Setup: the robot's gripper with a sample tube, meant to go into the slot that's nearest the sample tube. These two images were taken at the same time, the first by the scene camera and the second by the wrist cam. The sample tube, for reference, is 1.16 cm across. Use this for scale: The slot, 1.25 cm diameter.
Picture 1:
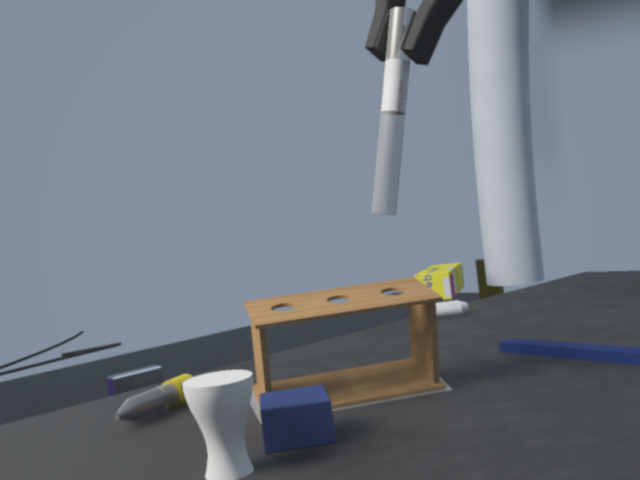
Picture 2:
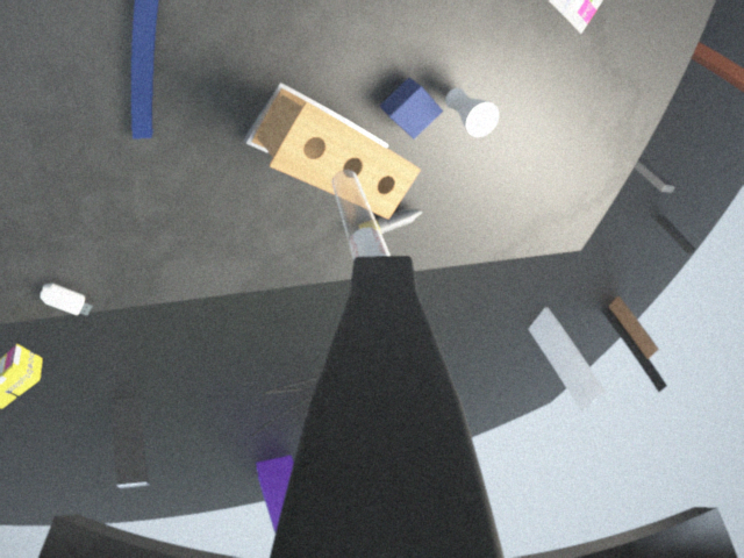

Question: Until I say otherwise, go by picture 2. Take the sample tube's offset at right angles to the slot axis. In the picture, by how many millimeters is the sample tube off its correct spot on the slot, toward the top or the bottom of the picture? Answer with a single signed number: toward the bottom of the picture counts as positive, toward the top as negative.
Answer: +3.2 mm
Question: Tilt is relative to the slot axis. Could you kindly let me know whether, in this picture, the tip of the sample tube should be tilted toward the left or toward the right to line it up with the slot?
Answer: The tip should be tilted toward the left.
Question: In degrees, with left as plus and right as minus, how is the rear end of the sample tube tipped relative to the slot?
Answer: +16°
